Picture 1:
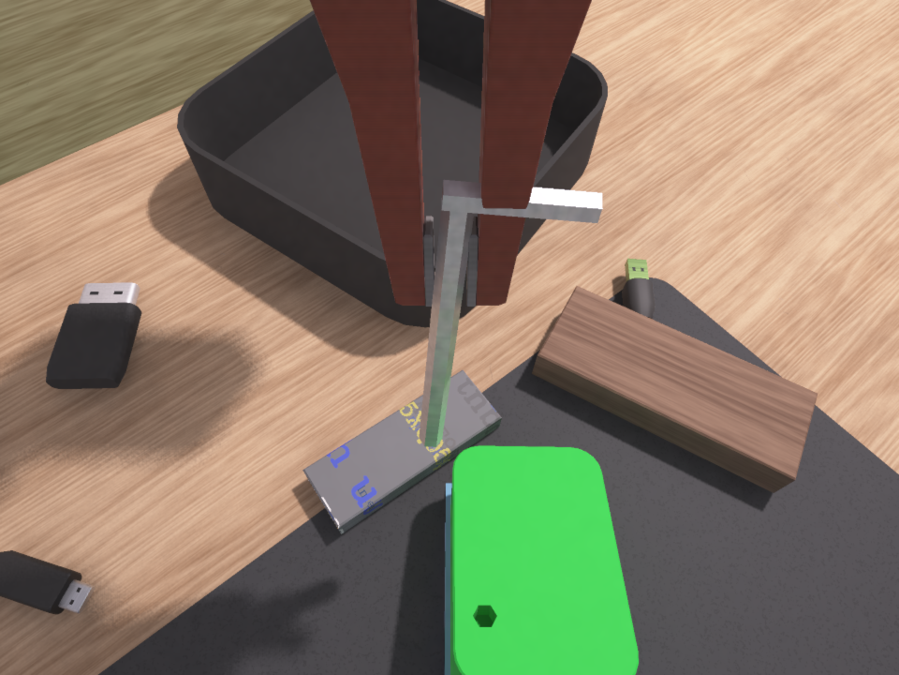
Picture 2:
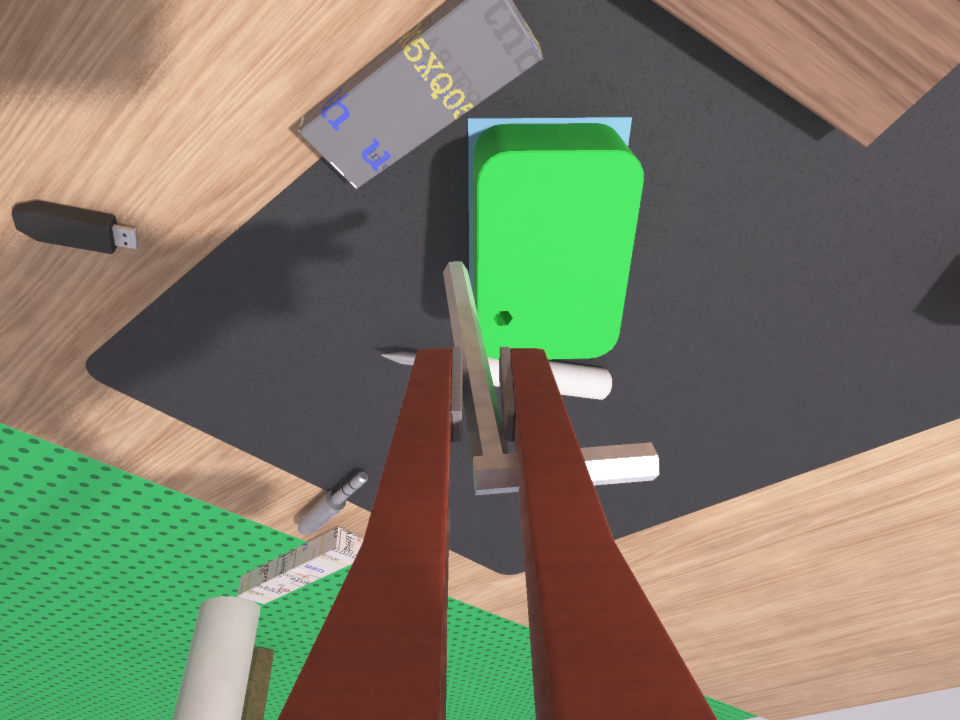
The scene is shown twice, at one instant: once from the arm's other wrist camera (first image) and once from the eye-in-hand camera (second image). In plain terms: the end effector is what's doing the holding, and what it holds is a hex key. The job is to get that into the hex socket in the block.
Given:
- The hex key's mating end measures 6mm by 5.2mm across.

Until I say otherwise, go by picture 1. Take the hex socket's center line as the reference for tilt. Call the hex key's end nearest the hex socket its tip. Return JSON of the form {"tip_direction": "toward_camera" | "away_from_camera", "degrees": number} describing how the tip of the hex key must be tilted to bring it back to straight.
{"tip_direction": "away_from_camera", "degrees": 2.3}
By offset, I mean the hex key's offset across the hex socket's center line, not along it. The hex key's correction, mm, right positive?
17.6 mm
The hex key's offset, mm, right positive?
-17.6 mm
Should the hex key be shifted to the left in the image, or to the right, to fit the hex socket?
It should be shifted to the right.
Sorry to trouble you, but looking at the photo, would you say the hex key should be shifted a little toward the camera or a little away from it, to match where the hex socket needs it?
toward
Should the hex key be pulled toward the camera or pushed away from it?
pulled
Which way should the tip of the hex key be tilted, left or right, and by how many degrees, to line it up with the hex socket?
Right, 3.7 degrees
